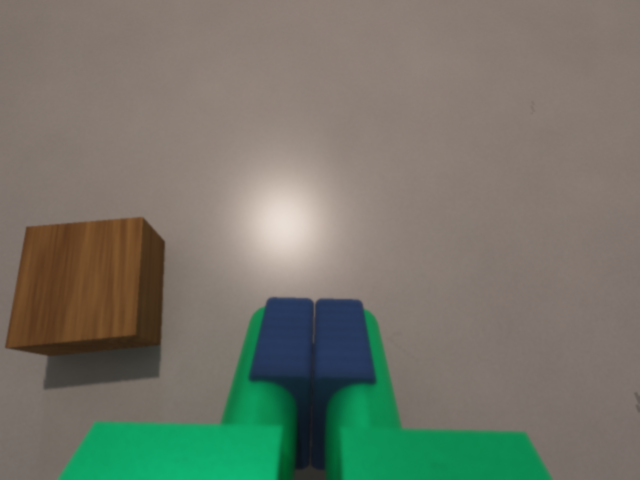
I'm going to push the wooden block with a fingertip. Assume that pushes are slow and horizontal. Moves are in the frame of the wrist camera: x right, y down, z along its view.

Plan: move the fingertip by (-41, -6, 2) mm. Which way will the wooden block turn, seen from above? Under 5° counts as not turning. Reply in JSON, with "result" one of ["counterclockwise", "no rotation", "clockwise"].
{"result": "clockwise"}

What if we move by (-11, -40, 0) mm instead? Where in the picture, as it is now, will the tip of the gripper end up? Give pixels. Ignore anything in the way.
(261, 143)

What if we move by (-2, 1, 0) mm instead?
(306, 346)

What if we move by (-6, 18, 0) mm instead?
(282, 428)
